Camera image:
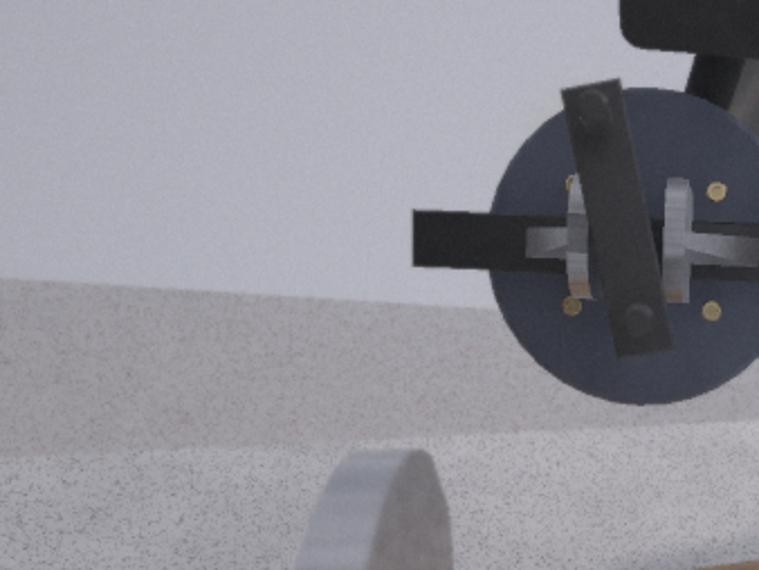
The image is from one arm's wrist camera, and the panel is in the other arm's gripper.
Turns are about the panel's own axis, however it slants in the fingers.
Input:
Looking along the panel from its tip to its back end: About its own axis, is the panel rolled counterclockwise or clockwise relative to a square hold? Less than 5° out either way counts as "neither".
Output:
counterclockwise

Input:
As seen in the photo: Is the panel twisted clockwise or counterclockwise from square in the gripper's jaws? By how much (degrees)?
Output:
counterclockwise, 14°

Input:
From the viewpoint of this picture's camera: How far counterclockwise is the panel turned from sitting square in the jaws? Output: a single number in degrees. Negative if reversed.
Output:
+14
